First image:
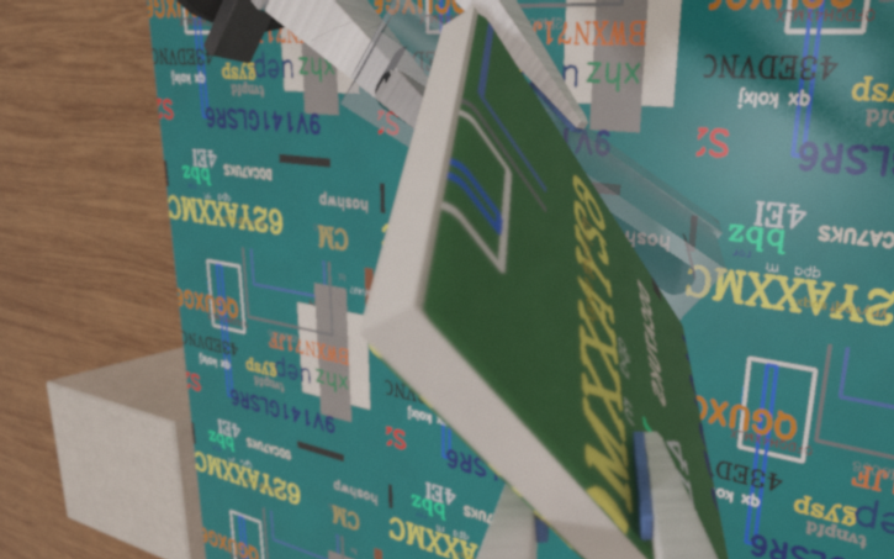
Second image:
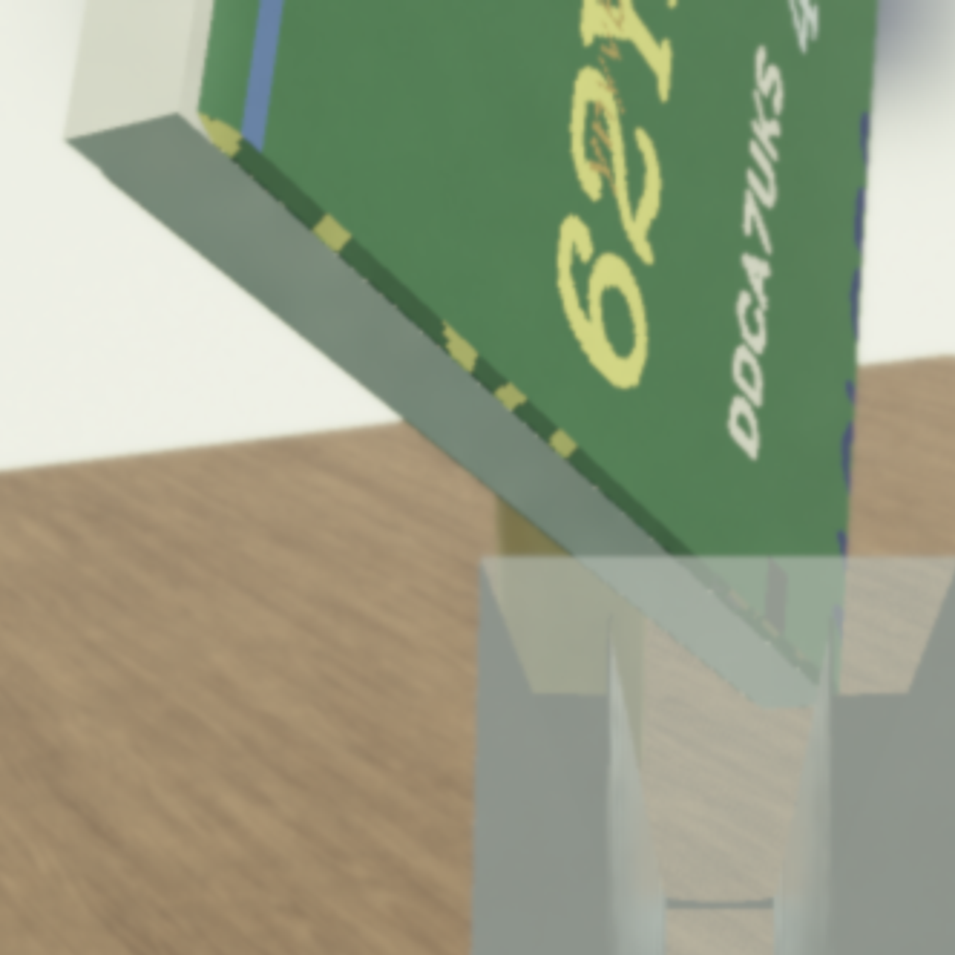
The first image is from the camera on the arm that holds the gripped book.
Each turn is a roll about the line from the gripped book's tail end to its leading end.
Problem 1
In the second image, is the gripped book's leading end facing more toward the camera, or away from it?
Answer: toward
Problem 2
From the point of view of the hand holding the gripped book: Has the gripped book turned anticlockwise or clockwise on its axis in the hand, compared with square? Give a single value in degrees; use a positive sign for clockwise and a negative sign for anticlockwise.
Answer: -28
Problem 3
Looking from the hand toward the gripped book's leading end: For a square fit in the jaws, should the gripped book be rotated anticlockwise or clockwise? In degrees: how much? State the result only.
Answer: 28 degrees clockwise
